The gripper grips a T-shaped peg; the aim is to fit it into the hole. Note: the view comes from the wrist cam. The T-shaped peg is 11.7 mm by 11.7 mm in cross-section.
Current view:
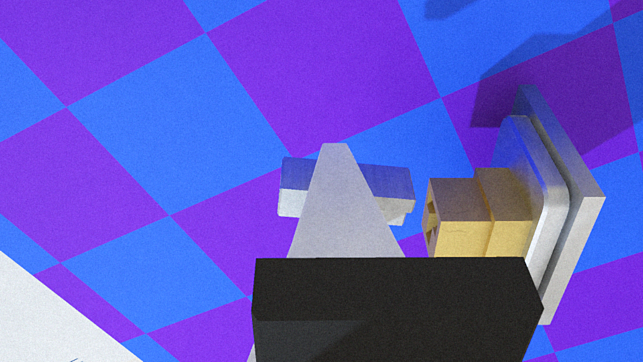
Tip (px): (407, 202)
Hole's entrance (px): (430, 222)
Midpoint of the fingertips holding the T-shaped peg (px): (333, 180)
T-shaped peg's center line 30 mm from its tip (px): (280, 191)
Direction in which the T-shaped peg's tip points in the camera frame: [0.99, 0.09, 0.09]
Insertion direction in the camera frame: [1.00, 0.00, 0.03]
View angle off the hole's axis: 78°
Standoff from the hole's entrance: 10.9 mm
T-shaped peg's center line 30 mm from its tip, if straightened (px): (280, 202)
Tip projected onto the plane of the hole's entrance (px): (453, 202)

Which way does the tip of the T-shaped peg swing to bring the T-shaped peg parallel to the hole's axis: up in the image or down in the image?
Up

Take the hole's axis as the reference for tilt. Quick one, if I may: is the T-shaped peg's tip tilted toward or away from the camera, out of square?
Away

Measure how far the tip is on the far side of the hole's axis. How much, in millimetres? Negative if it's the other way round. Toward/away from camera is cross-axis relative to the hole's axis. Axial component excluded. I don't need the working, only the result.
-25.7

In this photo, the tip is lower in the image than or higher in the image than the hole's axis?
Higher

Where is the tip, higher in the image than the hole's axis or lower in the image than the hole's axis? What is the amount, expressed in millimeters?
Higher, 5.3 mm
